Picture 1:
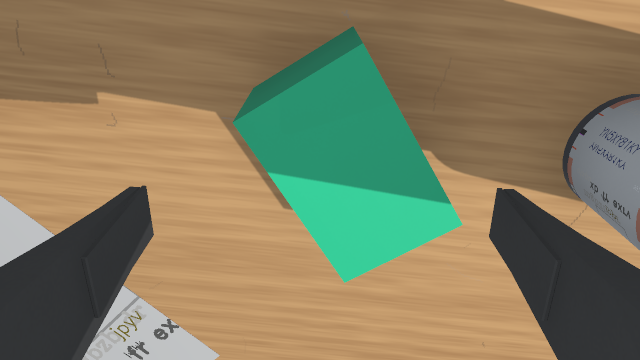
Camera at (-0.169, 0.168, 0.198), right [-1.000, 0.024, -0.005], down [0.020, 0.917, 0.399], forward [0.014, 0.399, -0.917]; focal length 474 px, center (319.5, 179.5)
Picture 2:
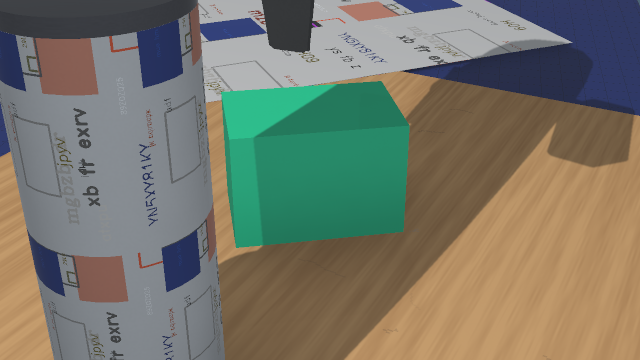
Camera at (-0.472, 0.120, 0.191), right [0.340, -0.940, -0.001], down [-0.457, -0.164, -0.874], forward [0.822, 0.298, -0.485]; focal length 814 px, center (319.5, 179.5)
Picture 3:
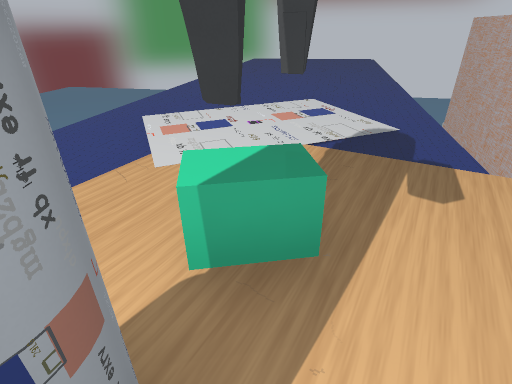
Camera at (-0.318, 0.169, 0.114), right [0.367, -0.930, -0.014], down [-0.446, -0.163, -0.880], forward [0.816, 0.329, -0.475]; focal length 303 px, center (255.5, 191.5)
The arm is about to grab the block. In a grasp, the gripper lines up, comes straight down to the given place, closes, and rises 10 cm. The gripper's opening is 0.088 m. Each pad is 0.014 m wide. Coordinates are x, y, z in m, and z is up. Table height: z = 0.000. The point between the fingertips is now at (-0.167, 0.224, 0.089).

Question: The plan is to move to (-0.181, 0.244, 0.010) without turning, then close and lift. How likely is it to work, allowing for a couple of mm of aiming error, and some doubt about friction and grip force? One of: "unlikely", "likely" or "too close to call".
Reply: likely

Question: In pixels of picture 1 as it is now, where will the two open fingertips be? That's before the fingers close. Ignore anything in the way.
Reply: (251, 166) and (457, 167)

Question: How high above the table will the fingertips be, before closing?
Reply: 0.010 m

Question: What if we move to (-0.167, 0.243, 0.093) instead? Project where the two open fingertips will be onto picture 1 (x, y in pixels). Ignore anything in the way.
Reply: (158, 281) and (487, 283)

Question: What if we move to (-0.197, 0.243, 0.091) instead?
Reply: (271, 277) and (599, 279)

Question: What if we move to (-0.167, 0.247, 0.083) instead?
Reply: (171, 271) and (475, 273)

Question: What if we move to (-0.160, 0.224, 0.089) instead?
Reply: (123, 210) and (463, 212)

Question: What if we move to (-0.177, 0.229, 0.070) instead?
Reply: (205, 197) and (500, 198)

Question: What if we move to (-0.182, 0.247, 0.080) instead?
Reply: (223, 267) and (521, 269)

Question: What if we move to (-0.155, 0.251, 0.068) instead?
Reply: (148, 256) and (421, 258)
